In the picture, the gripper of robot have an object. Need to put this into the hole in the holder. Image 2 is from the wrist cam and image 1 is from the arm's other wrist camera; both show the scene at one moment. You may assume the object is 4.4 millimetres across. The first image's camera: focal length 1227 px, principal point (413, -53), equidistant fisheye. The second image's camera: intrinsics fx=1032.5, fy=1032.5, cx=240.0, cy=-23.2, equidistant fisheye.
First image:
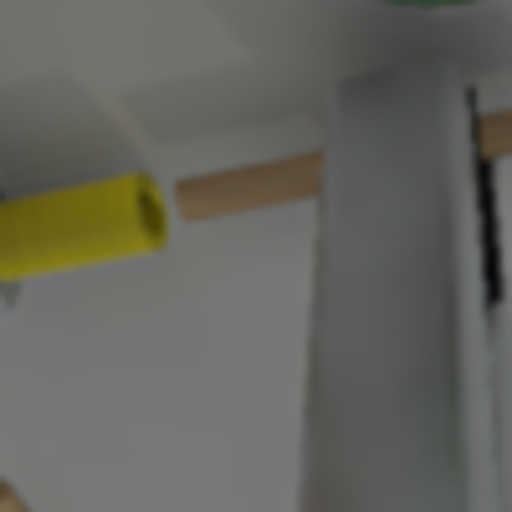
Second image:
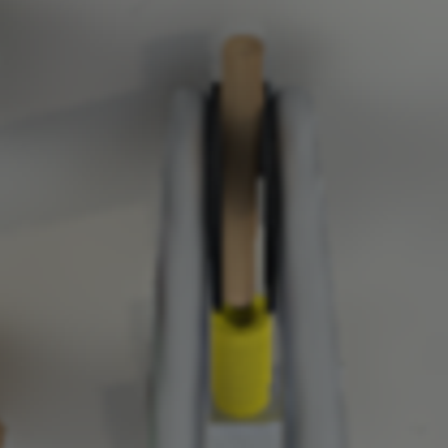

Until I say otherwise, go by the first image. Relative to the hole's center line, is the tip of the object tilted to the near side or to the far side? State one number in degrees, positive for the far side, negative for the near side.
-1.0
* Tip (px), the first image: (183, 201)
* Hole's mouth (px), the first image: (151, 210)
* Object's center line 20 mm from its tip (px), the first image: (372, 162)
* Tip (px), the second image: (238, 292)
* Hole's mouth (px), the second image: (239, 312)
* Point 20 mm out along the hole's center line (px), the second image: (237, 202)
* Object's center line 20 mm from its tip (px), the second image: (240, 178)
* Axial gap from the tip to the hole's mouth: 0.4 cm
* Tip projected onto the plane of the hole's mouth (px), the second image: (238, 310)
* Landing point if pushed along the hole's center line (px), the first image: (151, 207)
